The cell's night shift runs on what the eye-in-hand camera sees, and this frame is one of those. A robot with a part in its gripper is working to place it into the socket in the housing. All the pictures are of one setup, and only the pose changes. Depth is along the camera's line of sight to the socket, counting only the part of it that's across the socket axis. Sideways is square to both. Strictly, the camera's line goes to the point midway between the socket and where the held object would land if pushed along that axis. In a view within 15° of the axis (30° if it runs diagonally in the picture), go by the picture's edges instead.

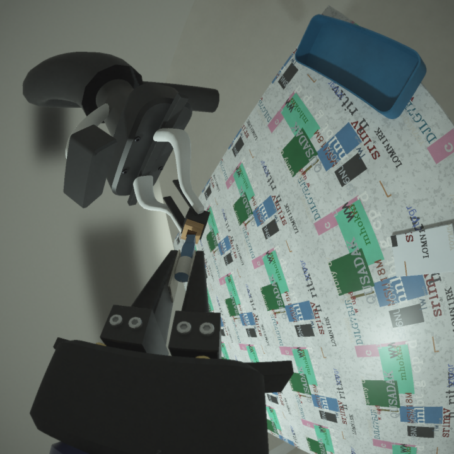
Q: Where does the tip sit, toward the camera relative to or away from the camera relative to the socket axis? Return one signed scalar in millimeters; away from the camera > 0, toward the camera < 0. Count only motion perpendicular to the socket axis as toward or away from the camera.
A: +0.8

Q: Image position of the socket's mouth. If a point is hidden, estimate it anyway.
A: [191, 234]

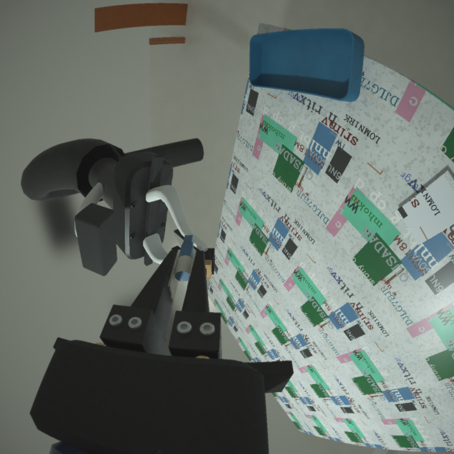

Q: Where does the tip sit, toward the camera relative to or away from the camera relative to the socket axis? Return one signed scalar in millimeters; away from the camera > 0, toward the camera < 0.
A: -24.9

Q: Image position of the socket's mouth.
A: [202, 271]

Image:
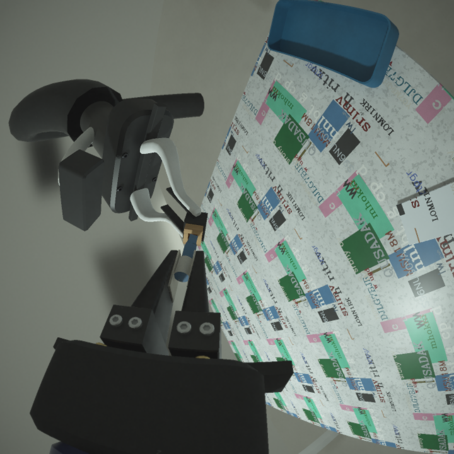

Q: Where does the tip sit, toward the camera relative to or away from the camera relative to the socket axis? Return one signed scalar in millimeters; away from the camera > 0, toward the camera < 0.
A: -1.4

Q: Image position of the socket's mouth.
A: [192, 237]

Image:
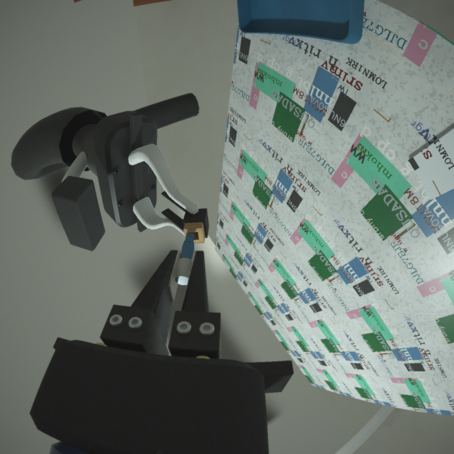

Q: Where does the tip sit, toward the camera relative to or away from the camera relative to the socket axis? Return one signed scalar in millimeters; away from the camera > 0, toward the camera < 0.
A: -0.2

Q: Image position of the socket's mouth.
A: [193, 236]

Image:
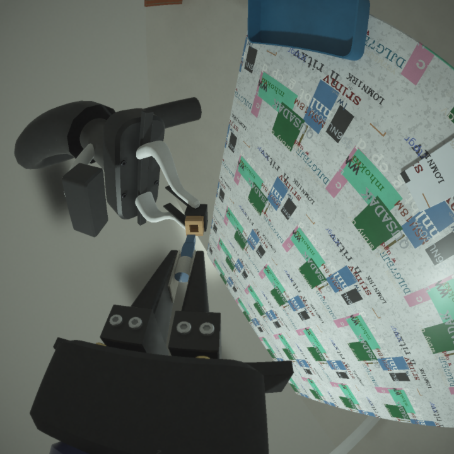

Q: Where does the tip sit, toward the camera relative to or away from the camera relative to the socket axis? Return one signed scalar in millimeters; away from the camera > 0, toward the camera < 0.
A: 0.0

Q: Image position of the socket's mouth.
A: [193, 228]

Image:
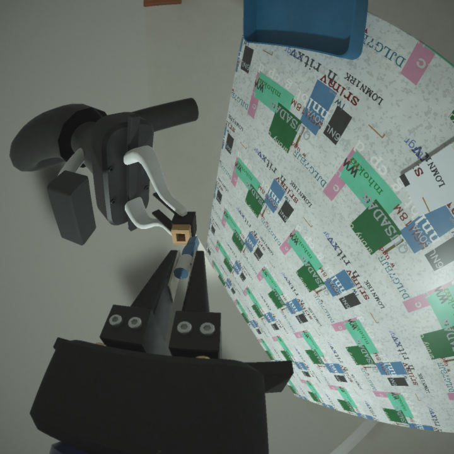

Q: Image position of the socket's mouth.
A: [180, 237]

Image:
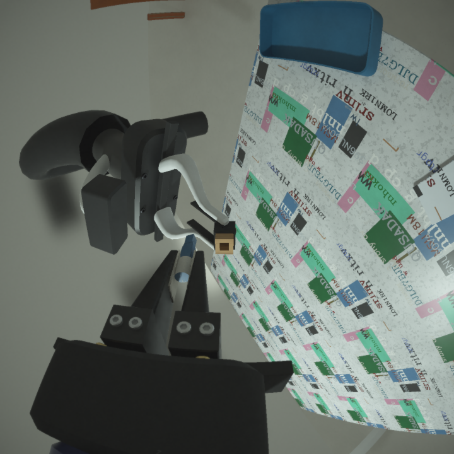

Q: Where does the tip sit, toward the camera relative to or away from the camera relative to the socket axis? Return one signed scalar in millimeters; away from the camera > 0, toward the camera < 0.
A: -3.1

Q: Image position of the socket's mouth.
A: [224, 246]

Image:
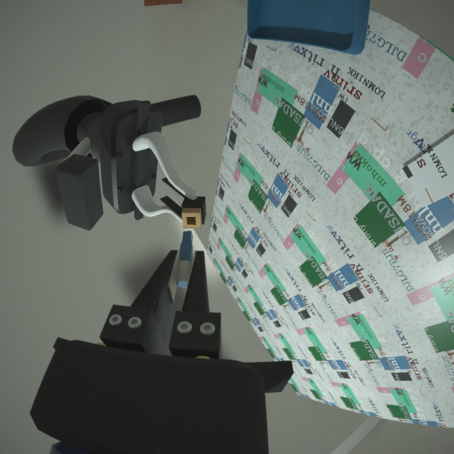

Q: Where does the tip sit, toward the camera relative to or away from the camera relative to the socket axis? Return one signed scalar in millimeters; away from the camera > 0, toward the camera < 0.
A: +3.8

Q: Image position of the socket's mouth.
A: [191, 220]
